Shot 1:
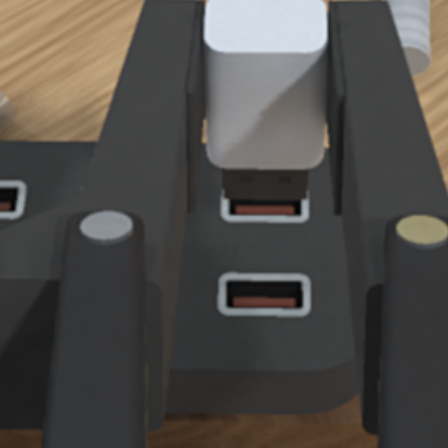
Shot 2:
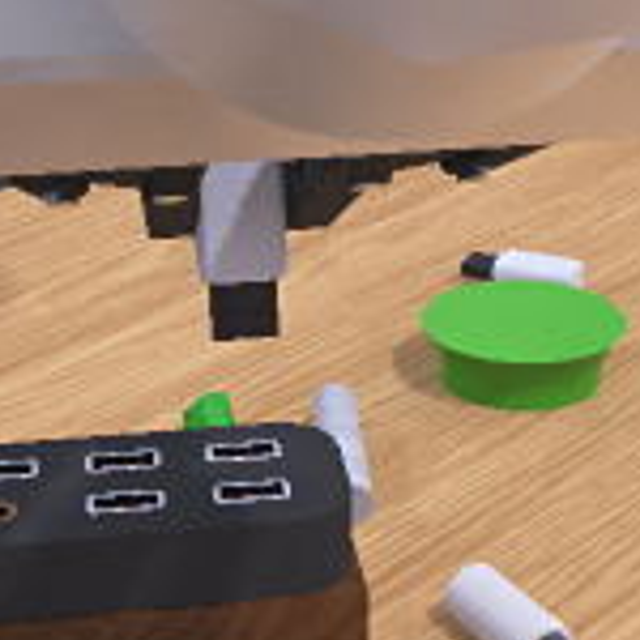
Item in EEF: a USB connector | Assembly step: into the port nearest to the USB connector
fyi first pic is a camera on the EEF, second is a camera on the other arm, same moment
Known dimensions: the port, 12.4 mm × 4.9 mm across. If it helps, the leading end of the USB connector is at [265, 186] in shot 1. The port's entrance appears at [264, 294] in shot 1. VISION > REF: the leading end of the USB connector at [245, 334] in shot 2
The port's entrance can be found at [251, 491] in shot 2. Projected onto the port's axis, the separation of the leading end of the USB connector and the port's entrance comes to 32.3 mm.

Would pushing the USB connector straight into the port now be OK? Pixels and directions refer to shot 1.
Yes. It's lined up and straight, so guide it straight in.
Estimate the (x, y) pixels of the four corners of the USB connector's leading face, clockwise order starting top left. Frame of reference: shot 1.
[223, 172], [307, 173], [307, 201], [223, 200]
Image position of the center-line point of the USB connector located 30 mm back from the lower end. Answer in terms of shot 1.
[265, 61]
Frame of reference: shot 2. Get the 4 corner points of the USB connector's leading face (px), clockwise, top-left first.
[210, 332], [276, 327], [279, 337], [212, 342]
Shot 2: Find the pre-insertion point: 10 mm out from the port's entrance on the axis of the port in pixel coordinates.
[249, 444]
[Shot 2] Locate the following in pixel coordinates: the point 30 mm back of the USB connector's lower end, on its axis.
[237, 174]
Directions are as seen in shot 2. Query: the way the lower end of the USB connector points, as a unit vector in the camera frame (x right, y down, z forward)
[0.02, 0.86, 0.51]
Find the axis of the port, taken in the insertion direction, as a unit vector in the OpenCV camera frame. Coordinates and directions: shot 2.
[0.01, 0.86, 0.51]
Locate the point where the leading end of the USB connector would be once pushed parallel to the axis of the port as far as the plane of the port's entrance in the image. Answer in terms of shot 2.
[251, 491]
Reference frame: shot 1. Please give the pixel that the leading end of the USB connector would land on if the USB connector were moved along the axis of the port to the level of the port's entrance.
[264, 293]
